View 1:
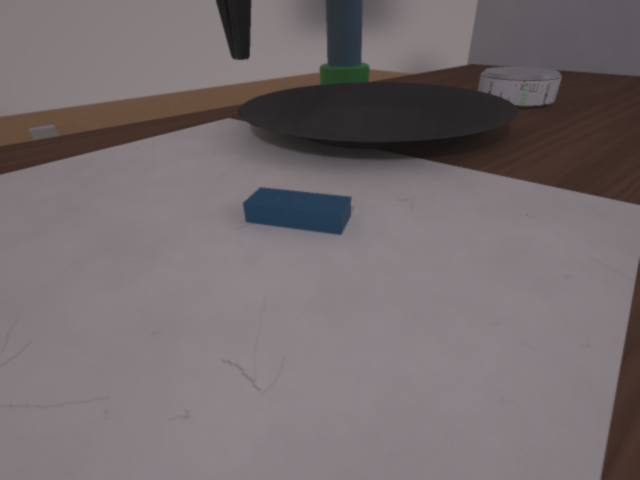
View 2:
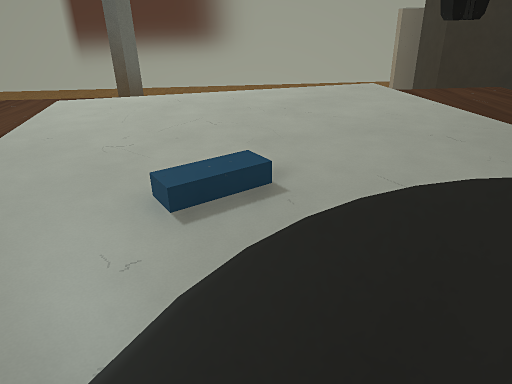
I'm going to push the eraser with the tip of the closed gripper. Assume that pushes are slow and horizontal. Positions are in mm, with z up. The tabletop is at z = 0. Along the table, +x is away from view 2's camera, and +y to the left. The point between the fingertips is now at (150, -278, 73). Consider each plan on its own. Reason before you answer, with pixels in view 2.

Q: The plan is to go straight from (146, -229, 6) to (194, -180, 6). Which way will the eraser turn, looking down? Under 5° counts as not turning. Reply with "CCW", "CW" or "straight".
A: Center of mass: (213, 177)
Path: (311, 203) to (205, 164)
Looking along the push, its line passes 9 mm right of the center of mass.
Pushing on the right turns it counterclockwise.
Answer: CCW

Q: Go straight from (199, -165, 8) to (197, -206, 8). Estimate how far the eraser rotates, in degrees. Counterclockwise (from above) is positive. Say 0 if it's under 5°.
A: Center of mass: (213, 177)
Path: (179, 158) to (255, 158)
Looking along the push, its line passes 23 mm left of the center of mass.
Pushing on the left turns it clockwise.
Answer: -12
